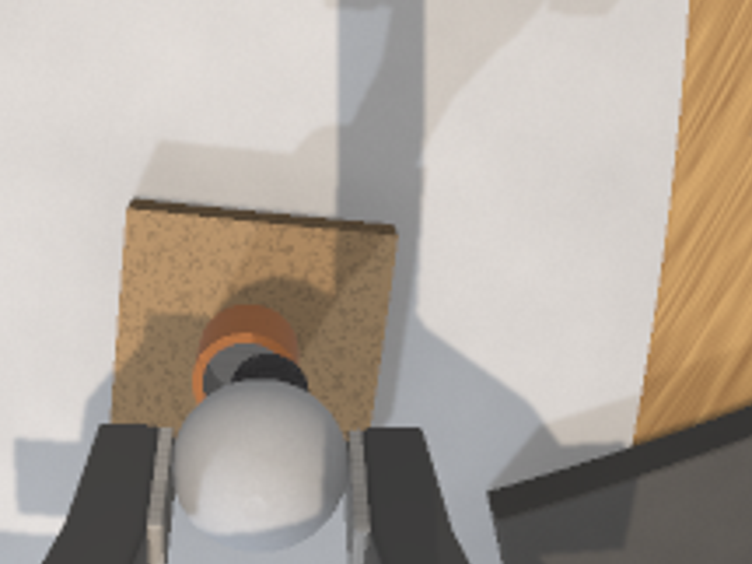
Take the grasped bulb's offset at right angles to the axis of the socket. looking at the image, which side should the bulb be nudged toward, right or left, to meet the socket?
left
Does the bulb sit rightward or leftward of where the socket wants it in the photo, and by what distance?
Rightward, 4 mm
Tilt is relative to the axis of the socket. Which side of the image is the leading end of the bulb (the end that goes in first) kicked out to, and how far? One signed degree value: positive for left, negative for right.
-2°
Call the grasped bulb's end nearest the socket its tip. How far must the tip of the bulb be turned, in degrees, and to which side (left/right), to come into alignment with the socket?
2 degrees, left
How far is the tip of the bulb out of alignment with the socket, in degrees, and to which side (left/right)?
2 degrees, right
